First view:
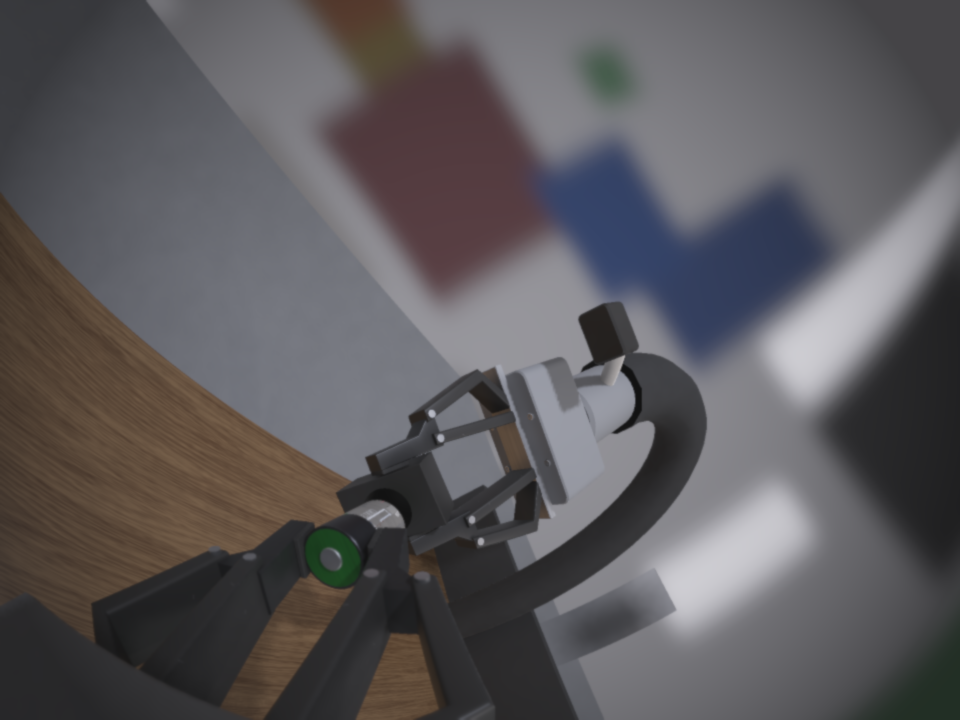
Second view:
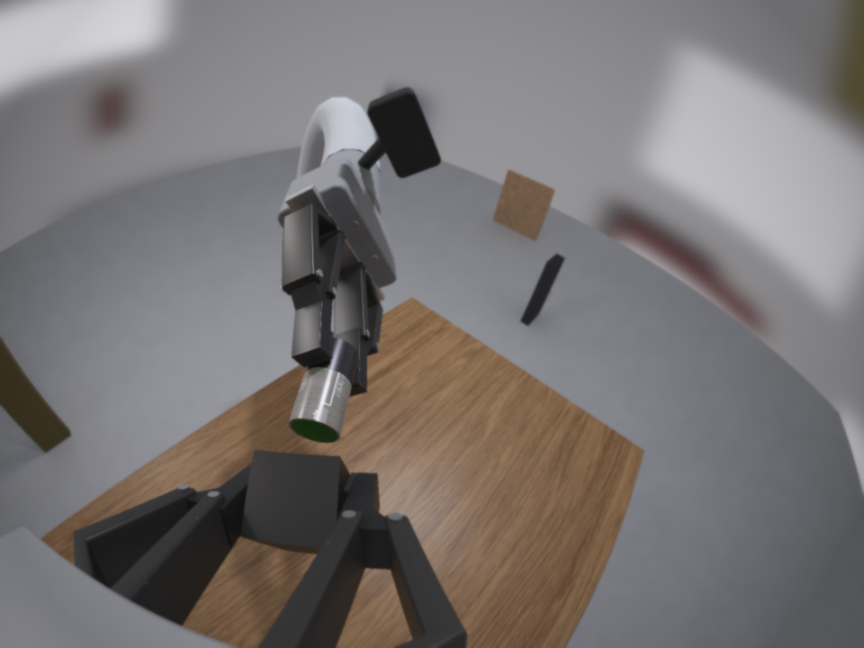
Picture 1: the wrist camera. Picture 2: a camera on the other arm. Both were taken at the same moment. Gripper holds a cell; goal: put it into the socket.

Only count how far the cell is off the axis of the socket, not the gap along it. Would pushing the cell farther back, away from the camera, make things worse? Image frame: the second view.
No
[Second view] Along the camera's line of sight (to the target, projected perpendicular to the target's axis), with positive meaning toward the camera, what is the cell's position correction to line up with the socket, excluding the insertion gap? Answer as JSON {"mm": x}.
{"mm": -1.7}
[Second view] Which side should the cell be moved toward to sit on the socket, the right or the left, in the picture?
right
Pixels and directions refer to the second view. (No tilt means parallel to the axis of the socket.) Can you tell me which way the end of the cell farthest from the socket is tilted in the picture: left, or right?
Right
